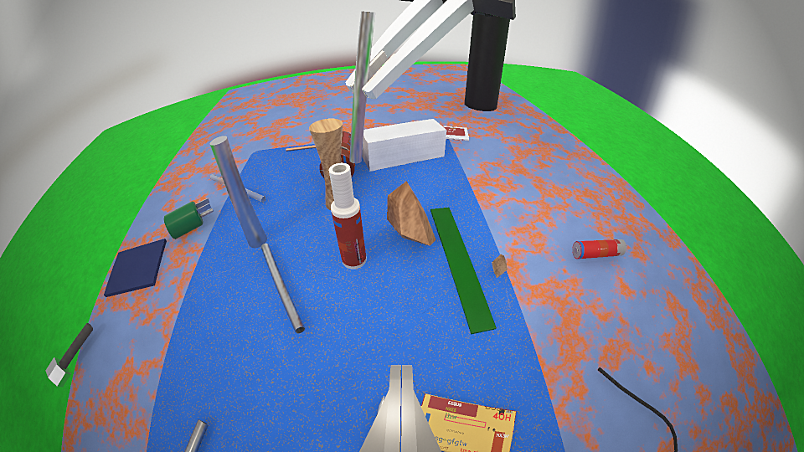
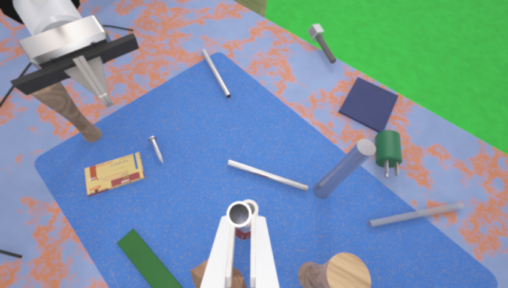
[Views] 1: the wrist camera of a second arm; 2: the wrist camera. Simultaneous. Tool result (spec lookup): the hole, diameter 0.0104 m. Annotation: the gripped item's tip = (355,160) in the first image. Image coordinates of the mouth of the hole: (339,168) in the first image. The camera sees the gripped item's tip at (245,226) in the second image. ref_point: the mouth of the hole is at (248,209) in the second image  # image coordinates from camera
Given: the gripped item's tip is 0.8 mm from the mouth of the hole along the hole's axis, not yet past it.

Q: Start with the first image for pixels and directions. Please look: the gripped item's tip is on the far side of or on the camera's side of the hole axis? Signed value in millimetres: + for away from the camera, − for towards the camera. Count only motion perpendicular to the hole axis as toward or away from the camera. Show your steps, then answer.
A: The first image: tip at (355,160), hole at (339,168)
The second image: tip at (245,226), hole at (248,209)
Let g be the gap along the axis, d the offset away from the first image's camera, and s the offset to the right in the first image
s ≈ 12.3 mm
In the first image it looks 4.1 mm out along the axis: 0.85 g + 0.53 d - 0.02 s = 4.1
In the second image it looks 0.8 mm across the axis (right is positive): 0.9 d - 0.44 s = 0.8
Solving: g = 0.8 mm, d = 6.9 mm
So: +6.9
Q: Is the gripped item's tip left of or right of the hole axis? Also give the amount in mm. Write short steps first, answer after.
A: Tip at (355,160), hole at (339,168)
Gap along the axis ≈ 0.8 mm
Pushed straight in, it lands at (355,161)
Its miss has a component of 17.0 px right
Scale that way ≈ 1.38 px/mm
Offset = 17.0 / 1.38 = 12.3 mm
So: 12.3 mm right
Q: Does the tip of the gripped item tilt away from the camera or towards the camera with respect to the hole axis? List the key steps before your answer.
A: Tip at (355,160)
50 mm back along its center line: (360,95)
If it were straight, that would be at (349,96)
The difference has a component of 0.7 px away from the camera
At about 0.47 px/mm, that's 0.7 / 0.47 = 1.5 mm
Its rear end leans asin(1.5 / 50) = 2° that way, so its tip points towards the camera
So: towards
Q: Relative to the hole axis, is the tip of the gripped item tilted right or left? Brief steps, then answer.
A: Tip at (355,160)
50 mm back along its center line: (360,95)
If it were straight, that would be at (349,96)
The difference has a component of 10.8 px right
At about 1.53 px/mm, that's 10.8 / 1.53 = 7.1 mm
Its rear end leans asin(7.1 / 50) = 8° that way, so its tip points left
So: left
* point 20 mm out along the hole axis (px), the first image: (336,144)
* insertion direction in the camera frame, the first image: [0.00, 0.72, 0.69]
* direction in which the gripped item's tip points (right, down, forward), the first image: [-0.13, 0.76, 0.64]
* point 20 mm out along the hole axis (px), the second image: (250,202)
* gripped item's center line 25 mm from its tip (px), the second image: (244,225)
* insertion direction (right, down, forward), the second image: [-0.06, 0.47, 0.88]
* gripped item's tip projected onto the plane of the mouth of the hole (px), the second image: (245,227)
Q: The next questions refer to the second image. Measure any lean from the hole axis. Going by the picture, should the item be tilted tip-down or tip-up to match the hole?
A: tip-down
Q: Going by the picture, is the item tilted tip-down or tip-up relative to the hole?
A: tip-up
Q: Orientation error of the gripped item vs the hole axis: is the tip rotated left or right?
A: right
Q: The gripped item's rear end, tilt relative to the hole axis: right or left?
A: left
